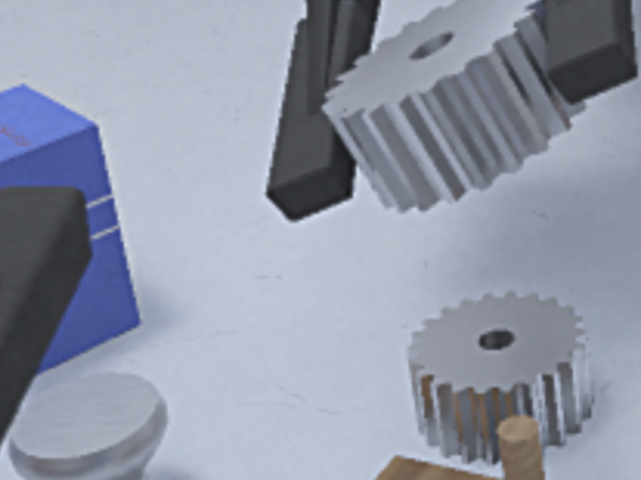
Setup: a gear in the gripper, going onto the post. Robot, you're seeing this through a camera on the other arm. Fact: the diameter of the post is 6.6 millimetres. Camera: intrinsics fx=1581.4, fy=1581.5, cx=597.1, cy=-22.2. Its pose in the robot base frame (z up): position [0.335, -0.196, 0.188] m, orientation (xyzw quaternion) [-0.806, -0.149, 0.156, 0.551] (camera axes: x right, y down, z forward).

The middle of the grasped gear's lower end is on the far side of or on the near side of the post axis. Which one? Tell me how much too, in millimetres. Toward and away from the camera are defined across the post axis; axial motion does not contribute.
far side, 0.7 mm

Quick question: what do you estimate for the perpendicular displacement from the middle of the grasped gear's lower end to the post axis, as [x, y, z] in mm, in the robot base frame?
[0.0, -0.9, 0.0]

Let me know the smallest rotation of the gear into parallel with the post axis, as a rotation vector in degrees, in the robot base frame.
[-8, 20, 0]

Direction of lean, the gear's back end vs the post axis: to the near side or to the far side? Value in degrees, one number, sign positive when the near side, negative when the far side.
-4

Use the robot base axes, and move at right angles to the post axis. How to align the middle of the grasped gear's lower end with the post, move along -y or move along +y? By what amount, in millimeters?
-y, 0.9 mm

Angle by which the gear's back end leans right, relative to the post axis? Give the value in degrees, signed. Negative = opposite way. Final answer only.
-22

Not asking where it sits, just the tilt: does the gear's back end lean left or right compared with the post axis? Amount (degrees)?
left, 22°
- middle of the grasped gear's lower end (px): (485, 138)
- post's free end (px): (518, 428)
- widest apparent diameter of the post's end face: 42 px
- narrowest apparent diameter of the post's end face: 25 px
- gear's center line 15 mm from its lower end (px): (435, 53)
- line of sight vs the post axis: 54°
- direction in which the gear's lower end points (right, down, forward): [0.45, 0.84, 0.29]

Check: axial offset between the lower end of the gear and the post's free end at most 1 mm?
no
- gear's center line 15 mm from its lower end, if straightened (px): (473, 44)
